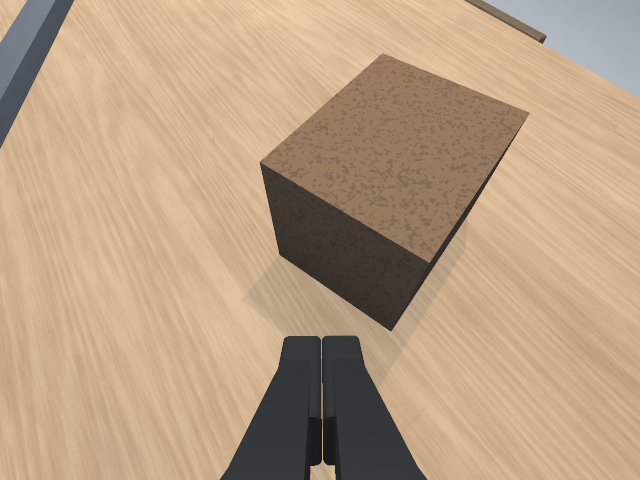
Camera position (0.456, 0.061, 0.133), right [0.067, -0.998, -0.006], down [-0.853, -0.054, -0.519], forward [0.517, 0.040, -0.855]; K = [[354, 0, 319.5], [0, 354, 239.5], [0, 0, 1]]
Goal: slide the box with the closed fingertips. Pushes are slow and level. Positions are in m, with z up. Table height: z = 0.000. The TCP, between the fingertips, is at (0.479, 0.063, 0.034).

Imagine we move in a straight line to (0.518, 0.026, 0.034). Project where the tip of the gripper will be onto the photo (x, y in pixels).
(442, 239)

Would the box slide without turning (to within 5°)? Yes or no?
No
